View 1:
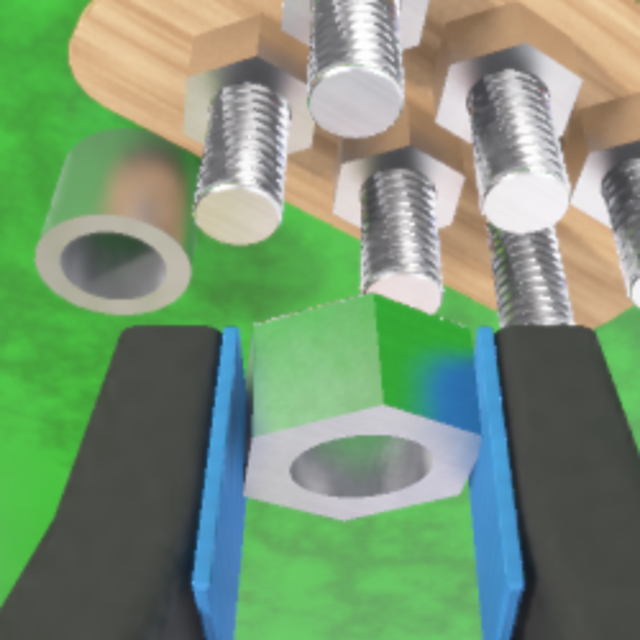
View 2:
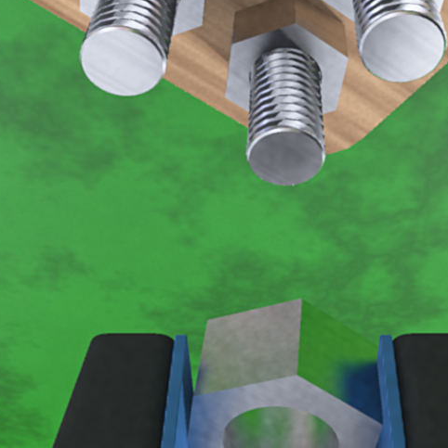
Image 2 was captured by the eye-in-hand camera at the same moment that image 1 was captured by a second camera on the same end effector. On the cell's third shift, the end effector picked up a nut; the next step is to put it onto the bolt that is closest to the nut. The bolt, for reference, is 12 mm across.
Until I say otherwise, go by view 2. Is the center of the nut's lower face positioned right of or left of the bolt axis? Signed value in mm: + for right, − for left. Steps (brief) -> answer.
Leading end at (286, 363), bolt at (285, 158)
Gap along the axis ≈ 34.5 mm
Pushed straight on, it lands at (285, 159)
Its miss has a component of 0.1 px right
Scale that way ≈ 6.76 px/mm
Offset = 0.1 / 6.76 = 0.0 mm
=> 0.0

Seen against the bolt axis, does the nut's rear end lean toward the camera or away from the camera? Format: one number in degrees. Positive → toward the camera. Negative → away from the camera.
6

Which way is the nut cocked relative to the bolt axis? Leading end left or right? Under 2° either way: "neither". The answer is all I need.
right
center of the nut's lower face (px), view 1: (354, 356)
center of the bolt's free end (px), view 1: (355, 104)
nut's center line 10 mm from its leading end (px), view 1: (361, 465)
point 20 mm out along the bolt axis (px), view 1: (354, 234)
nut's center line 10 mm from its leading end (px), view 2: (280, 442)
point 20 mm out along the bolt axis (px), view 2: (286, 264)
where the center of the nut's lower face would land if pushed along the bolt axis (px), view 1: (355, 103)
